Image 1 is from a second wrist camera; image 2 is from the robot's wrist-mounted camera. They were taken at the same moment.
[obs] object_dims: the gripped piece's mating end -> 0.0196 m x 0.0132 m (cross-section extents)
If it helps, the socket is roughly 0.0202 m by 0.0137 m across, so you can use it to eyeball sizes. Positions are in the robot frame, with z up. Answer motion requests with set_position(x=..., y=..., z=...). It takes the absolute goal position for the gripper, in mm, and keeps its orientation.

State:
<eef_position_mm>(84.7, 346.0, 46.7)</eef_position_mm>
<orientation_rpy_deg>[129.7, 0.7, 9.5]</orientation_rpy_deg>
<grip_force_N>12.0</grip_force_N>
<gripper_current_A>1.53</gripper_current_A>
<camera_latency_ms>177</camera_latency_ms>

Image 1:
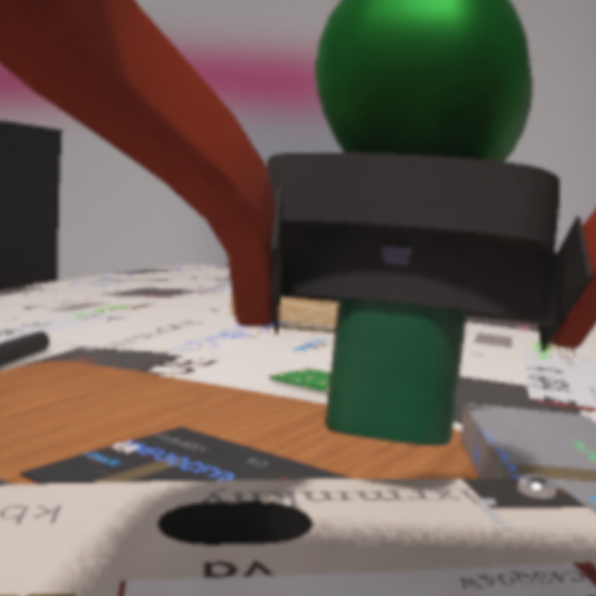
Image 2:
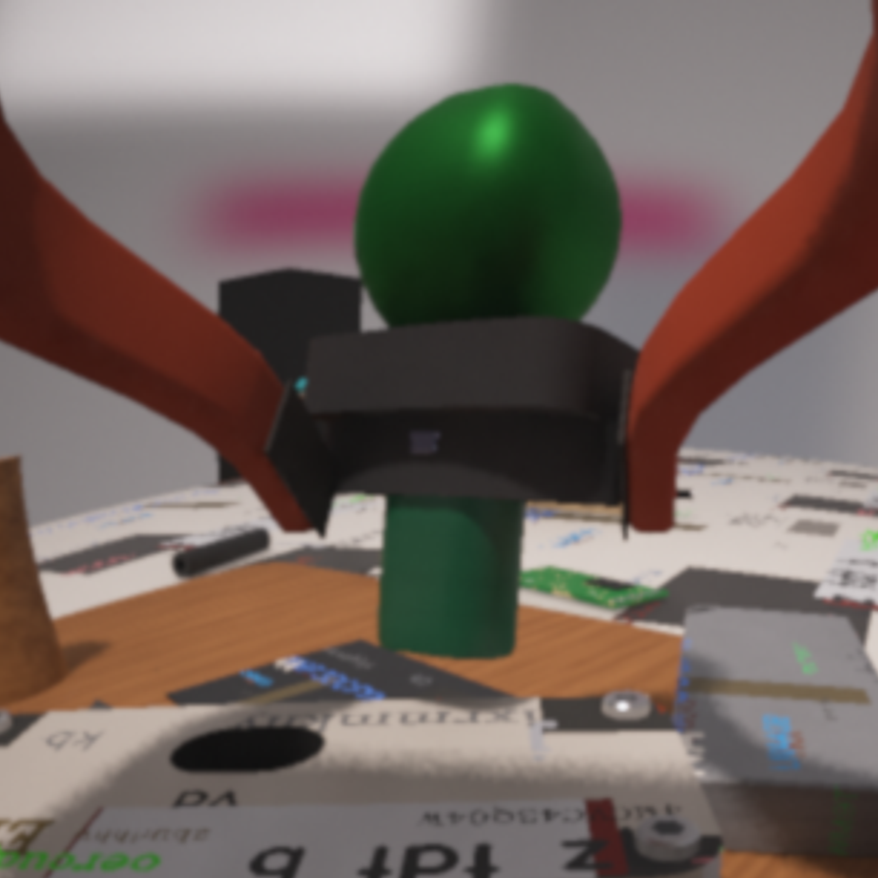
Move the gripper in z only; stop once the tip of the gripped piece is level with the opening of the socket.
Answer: set_position(x=84.7, y=346.0, z=39.9)
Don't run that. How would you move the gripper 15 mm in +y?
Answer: set_position(x=84.7, y=361.0, z=46.7)
